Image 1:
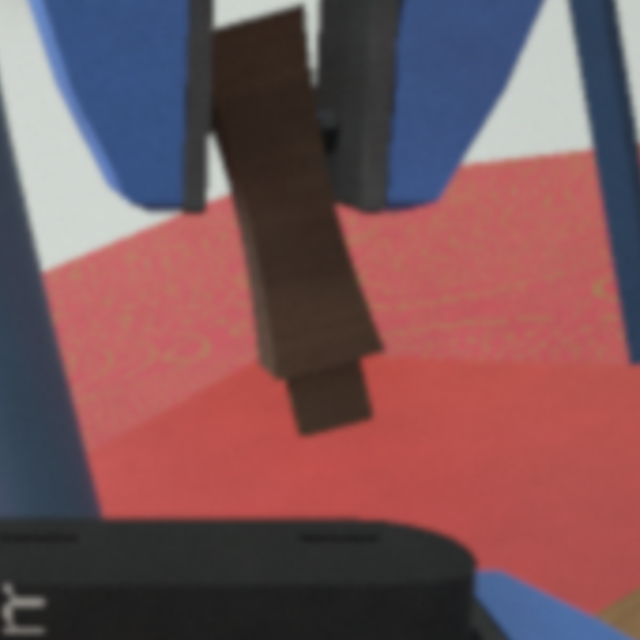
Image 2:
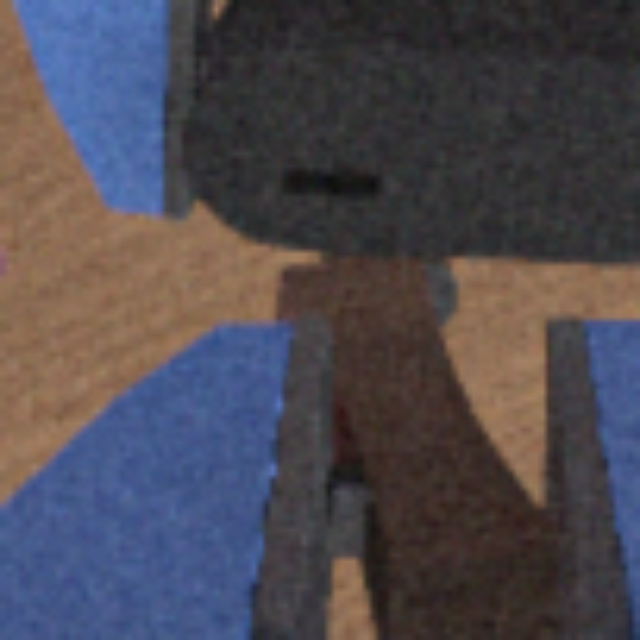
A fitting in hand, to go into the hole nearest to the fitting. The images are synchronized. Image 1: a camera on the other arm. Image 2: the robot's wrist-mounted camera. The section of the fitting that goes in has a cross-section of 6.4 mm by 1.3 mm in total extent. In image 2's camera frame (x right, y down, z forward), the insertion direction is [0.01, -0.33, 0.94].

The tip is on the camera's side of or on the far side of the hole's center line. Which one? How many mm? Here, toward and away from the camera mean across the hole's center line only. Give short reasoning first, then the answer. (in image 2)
Image 2: tip at [327, 269], hole at [331, 184]
Image 1: tip at [336, 427], hole at [338, 537]
Let g be the gap along the axis, d the offset away from image 2's camera, and s the offset to the right in image 2
s ≈ 0.3 mm
In image 2 it looks 5.2 mm out along the axis: 0.45 g + 0.89 d = 5.2
In image 1 it looks 8.9 mm out along the axis: 0.95 g + 0.32 d - 0.06 s = 8.9
Solving: g = 8.9 mm, d = 1.3 mm
Answer: far side, 1.3 mm
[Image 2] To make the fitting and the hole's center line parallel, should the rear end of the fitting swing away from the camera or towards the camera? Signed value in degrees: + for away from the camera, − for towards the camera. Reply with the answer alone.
0
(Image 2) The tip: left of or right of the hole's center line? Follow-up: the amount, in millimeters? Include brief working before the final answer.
Tip at [327, 269], hole at [331, 184]
Gap along the axis ≈ 9.0 mm
Pushed straight in, it lands at [334, 202]
Its miss has a component of 4.8 px right
Scale that way ≈ 15.06 px/mm
Offset = 4.8 / 15.06 = 0.3 mm
Answer: right, 0.3 mm
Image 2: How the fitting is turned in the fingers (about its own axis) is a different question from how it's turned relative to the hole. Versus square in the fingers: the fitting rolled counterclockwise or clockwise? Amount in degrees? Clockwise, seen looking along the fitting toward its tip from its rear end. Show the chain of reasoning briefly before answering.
Across its tip, its midline runs from [277, 273] to [375, 264]
Square in the fingers, that would run from [277, 276] to [376, 261]
So it's rolled about 3° clockwise
Answer: clockwise, 3°
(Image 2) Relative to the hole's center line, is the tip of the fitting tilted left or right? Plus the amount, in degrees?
left, 16°
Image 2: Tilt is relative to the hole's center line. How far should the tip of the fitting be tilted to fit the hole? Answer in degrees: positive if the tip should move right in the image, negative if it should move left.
+16°
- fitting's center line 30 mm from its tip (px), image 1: [248, 63]
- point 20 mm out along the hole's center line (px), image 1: [350, 295]
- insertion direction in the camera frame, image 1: [0.00, 0.98, 0.18]
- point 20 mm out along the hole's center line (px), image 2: [313, 342]
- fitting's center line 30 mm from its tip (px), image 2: [460, 582]
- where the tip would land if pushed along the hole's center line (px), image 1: [331, 532]
